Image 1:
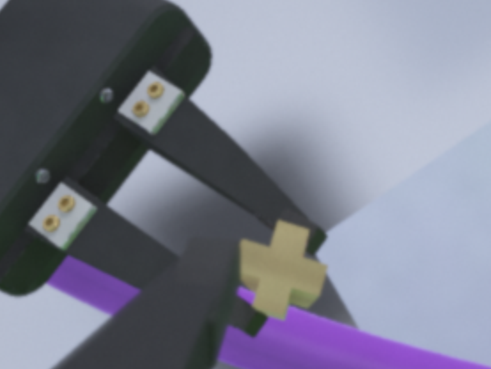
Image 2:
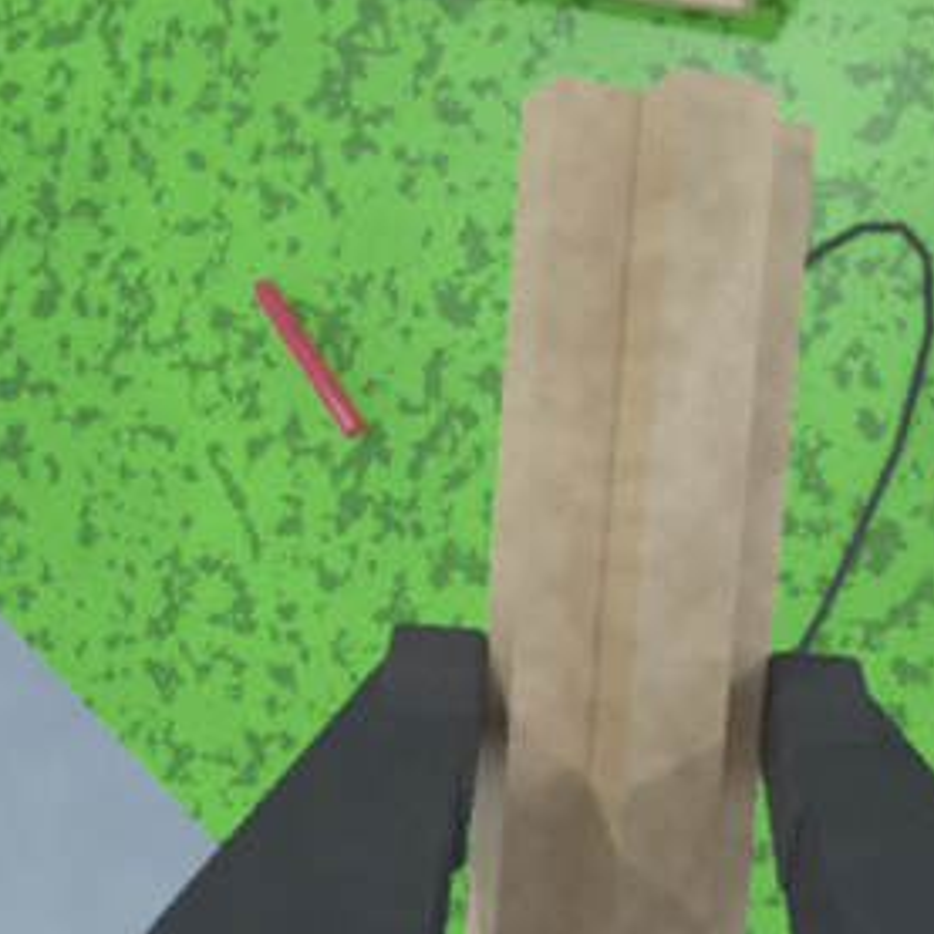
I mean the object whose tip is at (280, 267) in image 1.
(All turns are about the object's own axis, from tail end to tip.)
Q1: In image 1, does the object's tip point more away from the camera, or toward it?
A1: toward
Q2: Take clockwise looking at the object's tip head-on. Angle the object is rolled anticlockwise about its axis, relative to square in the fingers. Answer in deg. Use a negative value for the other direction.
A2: 19.1
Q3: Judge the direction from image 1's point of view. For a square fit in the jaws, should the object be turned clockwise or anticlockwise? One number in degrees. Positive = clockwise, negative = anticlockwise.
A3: 19.1
